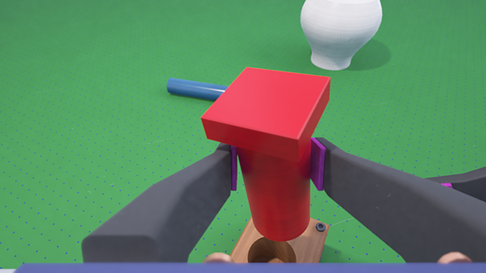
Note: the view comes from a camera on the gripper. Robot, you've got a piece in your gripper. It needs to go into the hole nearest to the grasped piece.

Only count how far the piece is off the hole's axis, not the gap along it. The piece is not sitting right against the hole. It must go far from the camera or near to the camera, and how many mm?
Near to the camera, by 2.0 mm.

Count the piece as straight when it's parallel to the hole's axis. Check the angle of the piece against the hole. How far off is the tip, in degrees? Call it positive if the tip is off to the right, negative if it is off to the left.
+8°

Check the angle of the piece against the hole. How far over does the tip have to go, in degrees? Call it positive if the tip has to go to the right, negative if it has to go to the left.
-8°

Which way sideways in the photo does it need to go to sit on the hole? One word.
left
